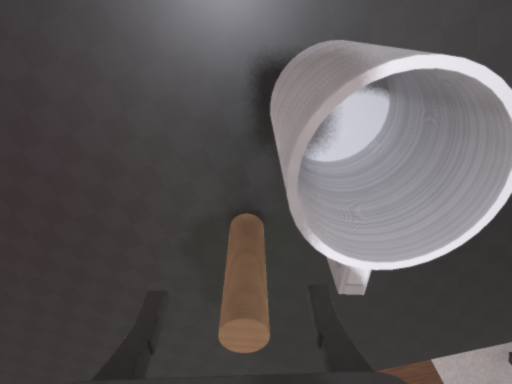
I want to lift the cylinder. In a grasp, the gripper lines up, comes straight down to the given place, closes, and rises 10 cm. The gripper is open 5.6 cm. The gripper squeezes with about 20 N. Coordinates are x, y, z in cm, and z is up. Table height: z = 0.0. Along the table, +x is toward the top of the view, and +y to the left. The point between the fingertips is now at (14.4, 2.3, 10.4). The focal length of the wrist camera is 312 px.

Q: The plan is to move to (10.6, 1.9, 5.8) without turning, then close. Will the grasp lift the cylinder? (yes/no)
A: yes

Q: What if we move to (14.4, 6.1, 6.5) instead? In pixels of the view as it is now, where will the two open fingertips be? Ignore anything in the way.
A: (112, 239) and (221, 235)

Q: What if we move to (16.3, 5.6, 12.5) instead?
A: (41, 303) and (217, 296)

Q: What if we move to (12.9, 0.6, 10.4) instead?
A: (213, 322) and (344, 317)

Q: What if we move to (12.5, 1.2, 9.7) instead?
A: (203, 312) and (326, 308)

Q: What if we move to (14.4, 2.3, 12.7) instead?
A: (153, 347) and (317, 341)

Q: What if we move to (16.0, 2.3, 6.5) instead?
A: (183, 211) and (297, 206)

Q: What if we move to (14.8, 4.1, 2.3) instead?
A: (169, 192) and (258, 189)
